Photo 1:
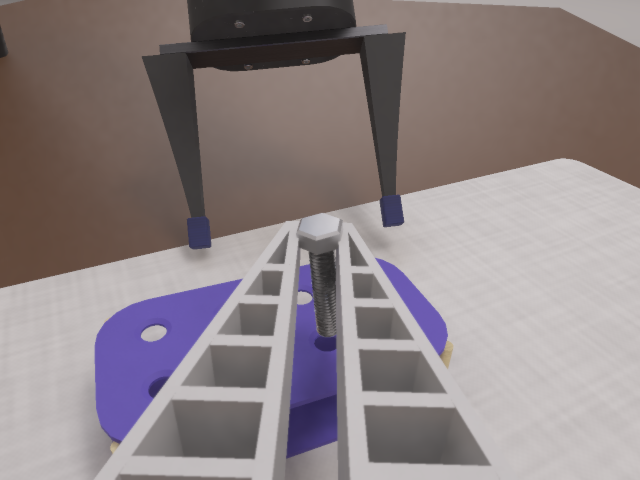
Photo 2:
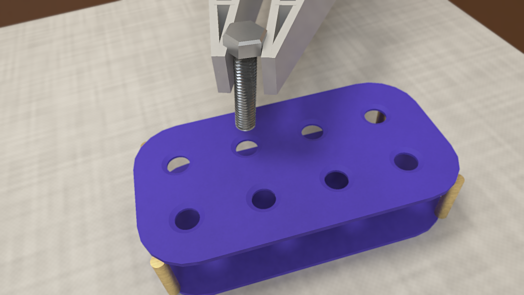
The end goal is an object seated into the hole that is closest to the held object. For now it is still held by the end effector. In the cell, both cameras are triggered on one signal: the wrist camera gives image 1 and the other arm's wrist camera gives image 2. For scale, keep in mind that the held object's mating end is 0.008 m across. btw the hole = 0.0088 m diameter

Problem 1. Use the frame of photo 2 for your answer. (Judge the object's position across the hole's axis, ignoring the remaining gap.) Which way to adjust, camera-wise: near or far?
Near.
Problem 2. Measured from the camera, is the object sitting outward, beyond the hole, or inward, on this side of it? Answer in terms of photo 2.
Outward
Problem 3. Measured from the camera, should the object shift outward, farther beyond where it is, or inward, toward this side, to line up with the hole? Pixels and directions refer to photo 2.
Inward
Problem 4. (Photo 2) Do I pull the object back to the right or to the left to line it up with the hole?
left
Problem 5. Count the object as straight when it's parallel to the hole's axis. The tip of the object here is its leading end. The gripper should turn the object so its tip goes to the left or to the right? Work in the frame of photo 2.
So the tip goes to the right.
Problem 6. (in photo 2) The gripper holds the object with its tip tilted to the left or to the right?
The tip is tilted to the left.
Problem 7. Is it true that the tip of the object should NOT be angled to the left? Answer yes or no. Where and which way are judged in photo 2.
yes
